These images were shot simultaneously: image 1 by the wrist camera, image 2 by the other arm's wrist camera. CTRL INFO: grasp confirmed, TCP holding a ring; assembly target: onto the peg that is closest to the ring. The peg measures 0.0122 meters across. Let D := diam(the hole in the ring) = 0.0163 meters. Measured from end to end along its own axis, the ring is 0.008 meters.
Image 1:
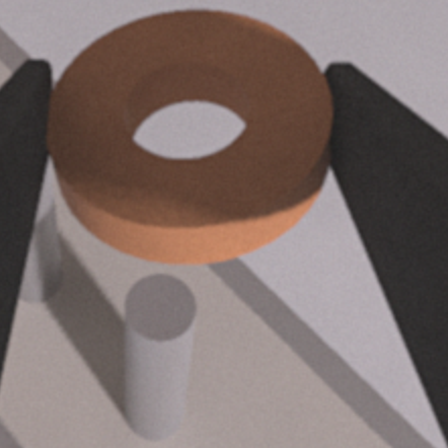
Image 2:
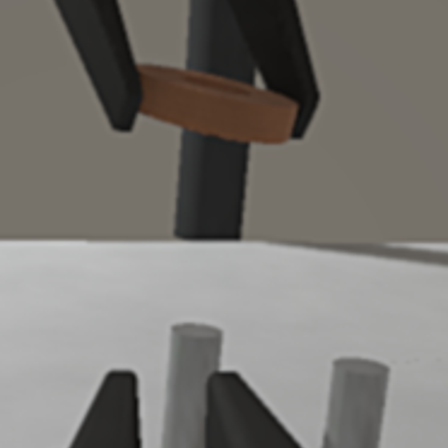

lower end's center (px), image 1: (191, 147)
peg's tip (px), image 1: (160, 306)
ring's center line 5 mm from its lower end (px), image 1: (188, 123)
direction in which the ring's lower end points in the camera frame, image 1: [0.11, 0.70, 0.71]
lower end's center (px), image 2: (205, 121)
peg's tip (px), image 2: (197, 330)
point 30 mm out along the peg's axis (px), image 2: (209, 201)
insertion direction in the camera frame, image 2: [-0.07, 0.96, 0.28]
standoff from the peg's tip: 47.7 mm
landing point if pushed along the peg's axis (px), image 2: (186, 331)
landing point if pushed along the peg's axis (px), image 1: (177, 301)

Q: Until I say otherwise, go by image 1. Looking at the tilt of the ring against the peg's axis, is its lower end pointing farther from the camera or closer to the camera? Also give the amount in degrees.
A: closer, 5°

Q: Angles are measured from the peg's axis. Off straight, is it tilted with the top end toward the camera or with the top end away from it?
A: Top away

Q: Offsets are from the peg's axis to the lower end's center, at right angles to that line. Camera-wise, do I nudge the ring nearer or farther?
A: nearer

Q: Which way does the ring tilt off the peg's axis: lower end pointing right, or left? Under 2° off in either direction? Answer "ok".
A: right

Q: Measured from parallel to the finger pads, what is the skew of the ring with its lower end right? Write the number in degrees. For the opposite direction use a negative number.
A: +7

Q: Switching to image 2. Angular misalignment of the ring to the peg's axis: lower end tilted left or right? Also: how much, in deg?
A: left, 9°

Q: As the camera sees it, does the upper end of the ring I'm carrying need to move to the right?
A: No

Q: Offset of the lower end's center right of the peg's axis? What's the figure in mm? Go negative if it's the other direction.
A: -2.4

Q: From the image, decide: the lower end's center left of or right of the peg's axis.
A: left
